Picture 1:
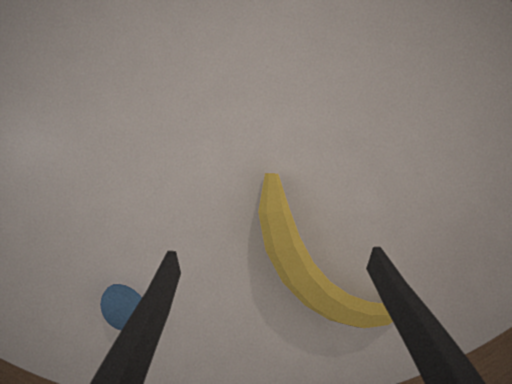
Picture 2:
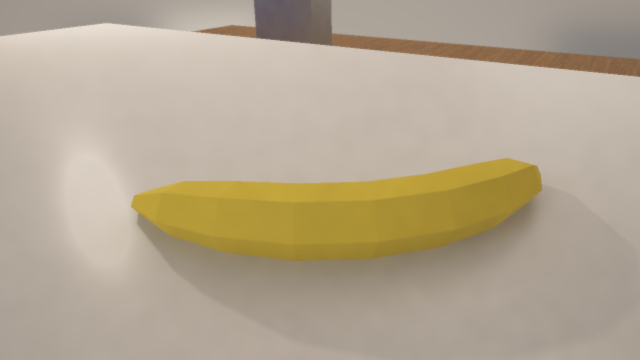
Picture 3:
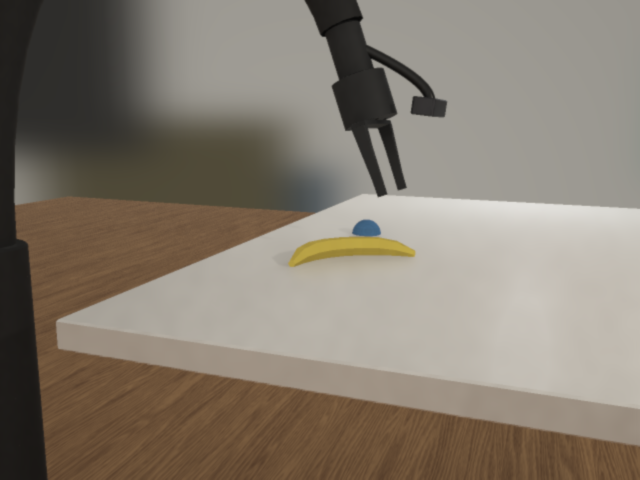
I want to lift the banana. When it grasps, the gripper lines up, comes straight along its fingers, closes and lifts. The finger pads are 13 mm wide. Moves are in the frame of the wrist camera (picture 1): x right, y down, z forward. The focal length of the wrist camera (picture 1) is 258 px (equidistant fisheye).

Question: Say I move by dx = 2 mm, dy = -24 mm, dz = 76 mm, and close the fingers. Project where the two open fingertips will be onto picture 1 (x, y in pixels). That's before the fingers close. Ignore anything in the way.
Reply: (212, 200) and (328, 199)

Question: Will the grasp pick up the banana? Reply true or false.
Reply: true

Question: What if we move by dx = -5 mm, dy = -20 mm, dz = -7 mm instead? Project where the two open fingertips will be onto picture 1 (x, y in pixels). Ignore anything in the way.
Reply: (161, 217) and (368, 215)

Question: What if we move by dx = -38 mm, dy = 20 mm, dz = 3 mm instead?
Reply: (112, 294) and (283, 303)
